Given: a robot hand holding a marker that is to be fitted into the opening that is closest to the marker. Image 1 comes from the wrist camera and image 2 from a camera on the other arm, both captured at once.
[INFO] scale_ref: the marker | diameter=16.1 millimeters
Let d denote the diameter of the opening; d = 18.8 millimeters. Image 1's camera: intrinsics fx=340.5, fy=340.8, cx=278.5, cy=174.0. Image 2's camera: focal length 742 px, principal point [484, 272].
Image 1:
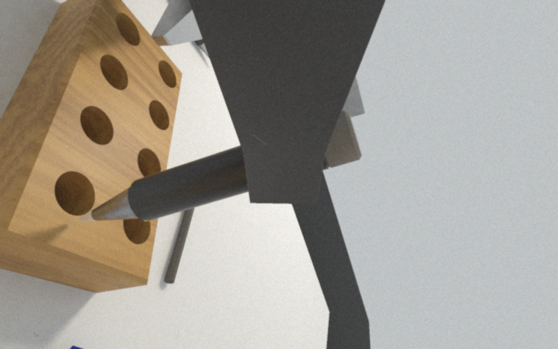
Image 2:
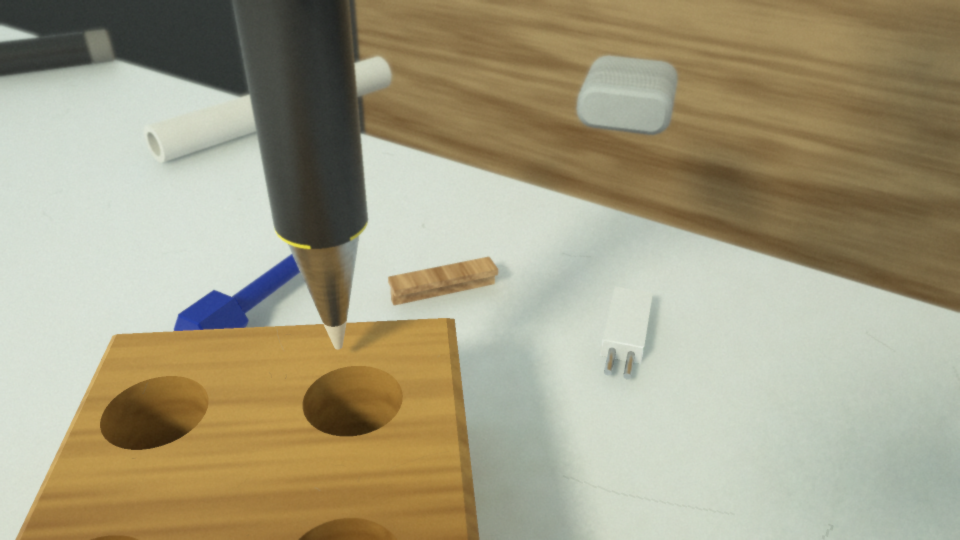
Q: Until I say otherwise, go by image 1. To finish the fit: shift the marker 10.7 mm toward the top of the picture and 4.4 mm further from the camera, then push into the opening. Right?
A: Not yet. Swing the marker's tail end 3° toward the bottom of the picture and 2° nearer to the camera, pivoting on its leading end. Then make that move, and guide it straight in.
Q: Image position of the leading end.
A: [81, 219]
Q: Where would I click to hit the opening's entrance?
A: [76, 193]
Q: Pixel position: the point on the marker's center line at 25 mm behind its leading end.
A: [132, 203]
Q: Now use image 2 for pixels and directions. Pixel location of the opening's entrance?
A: [353, 399]
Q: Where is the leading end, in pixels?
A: [338, 346]
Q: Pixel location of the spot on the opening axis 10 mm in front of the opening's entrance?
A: [348, 359]
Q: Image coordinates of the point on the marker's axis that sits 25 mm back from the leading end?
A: [324, 245]
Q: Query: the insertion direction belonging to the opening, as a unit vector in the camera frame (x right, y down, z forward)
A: [-0.02, 0.82, 0.57]
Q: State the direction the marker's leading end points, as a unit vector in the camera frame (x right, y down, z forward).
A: [-0.03, 0.78, 0.62]
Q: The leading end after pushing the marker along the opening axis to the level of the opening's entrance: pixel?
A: [340, 360]
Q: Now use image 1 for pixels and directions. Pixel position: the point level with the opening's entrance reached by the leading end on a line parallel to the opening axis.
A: [74, 221]
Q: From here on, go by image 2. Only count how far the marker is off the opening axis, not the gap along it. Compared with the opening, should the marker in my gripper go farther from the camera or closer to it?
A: It should go closer to the camera.
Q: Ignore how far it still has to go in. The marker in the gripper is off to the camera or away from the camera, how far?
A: Away from the camera, 11.5 mm.
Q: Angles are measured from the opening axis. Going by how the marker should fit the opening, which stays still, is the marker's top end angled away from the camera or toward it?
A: The top end is angled 3 degrees toward the camera.
